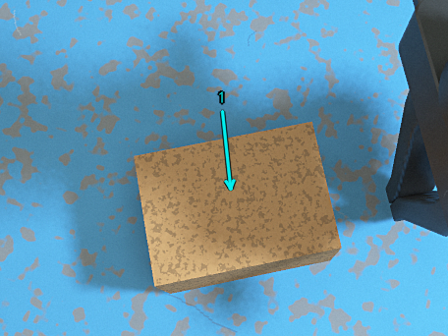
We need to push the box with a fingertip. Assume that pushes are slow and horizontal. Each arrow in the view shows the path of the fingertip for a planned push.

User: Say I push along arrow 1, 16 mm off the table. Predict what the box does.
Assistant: It slides along with almost no turn.
